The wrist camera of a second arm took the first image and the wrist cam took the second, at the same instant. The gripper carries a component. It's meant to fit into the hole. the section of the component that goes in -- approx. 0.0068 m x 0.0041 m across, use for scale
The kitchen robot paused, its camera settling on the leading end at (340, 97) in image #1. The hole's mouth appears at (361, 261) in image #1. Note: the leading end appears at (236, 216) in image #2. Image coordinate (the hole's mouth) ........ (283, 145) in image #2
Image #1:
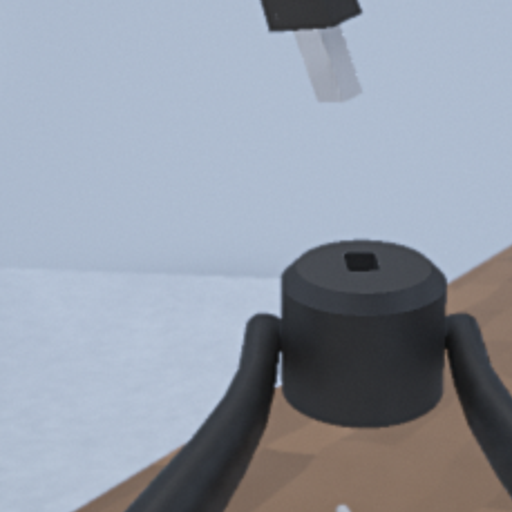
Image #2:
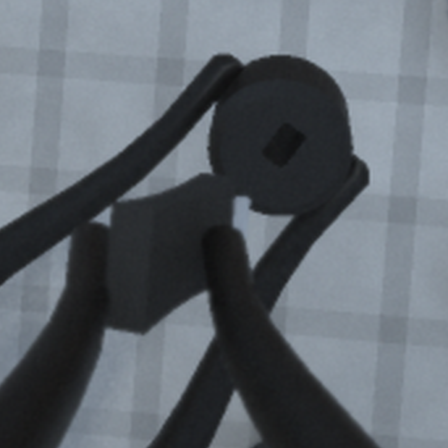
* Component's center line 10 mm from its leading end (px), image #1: (318, 33)
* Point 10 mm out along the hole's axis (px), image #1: (362, 202)
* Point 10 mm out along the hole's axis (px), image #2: (283, 163)
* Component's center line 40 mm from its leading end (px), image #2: (149, 258)
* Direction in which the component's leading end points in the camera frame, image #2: [0.40, -0.01, 0.92]
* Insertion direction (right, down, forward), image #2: [0.16, -0.23, 0.96]
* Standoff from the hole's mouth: 28.7 mm
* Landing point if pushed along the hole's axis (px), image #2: (243, 160)
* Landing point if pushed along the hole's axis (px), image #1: (339, 278)

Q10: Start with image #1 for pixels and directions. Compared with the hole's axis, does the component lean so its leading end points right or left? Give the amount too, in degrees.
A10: Right, 19 degrees

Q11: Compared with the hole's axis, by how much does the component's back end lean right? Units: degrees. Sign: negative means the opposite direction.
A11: -19

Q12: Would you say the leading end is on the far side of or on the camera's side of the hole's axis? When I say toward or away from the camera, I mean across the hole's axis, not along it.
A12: Camera's side

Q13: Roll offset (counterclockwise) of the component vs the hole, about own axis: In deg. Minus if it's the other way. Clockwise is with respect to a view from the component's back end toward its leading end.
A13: 33

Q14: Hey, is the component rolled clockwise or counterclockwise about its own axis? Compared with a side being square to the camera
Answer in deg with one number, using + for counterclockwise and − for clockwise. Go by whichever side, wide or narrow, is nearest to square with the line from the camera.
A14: 33

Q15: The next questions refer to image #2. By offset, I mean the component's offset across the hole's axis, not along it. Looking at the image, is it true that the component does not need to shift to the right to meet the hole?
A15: No

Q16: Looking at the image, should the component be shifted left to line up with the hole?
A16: No
